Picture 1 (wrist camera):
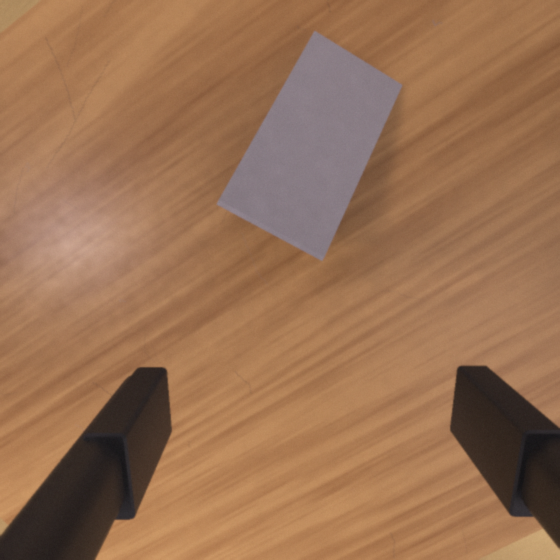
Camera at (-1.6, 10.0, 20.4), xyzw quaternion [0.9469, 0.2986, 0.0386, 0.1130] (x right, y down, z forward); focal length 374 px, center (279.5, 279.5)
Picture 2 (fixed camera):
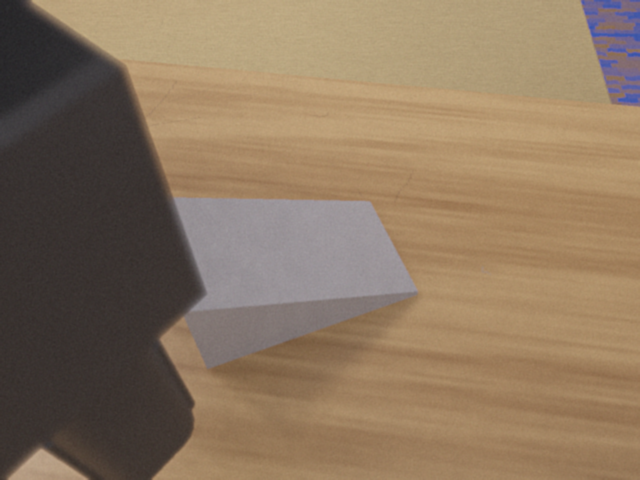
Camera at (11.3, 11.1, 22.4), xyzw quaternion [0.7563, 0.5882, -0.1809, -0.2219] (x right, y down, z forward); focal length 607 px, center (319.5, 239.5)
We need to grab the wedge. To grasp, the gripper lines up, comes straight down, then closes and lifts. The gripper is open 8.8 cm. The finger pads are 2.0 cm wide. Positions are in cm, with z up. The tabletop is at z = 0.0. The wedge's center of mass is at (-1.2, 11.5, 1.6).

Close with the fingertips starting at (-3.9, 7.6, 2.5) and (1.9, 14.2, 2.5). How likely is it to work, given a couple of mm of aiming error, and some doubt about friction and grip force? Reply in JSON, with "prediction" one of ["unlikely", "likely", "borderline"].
{"prediction": "unlikely"}
